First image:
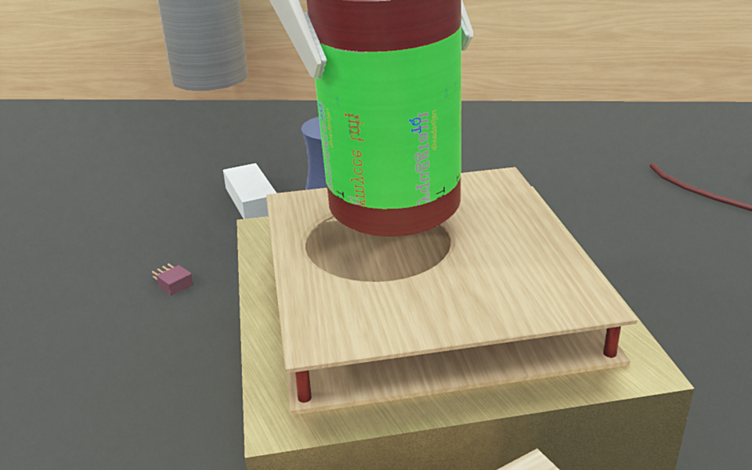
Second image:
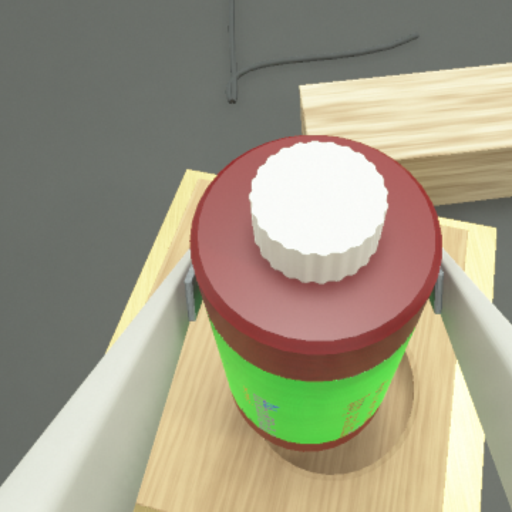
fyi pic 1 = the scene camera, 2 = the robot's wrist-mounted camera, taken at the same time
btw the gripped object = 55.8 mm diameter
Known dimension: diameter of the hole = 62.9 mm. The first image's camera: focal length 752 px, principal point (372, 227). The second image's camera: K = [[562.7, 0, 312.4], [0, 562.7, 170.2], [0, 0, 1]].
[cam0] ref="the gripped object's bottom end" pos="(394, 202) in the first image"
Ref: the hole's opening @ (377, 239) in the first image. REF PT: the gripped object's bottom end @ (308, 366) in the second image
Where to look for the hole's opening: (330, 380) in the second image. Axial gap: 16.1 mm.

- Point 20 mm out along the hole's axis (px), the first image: (376, 197)
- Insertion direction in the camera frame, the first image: [0.04, 0.87, 0.50]
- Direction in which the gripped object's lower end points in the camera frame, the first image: [0.06, 0.84, 0.55]
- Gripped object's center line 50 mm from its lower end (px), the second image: (311, 309)
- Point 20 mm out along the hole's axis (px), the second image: (330, 365)
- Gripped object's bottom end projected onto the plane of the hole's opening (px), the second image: (309, 378)
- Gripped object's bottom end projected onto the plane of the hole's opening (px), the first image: (395, 235)
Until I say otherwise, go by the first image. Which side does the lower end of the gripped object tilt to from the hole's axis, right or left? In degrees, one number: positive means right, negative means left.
2
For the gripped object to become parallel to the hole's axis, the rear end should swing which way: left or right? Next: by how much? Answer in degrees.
Right, 2°
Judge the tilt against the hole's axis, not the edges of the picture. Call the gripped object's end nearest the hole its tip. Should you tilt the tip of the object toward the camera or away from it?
toward
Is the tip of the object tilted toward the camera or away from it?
away
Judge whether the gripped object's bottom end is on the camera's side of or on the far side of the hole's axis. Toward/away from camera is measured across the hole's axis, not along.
Far side
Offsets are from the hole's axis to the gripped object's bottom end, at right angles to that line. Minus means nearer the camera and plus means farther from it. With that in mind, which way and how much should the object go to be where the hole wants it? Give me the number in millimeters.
-2.6 mm
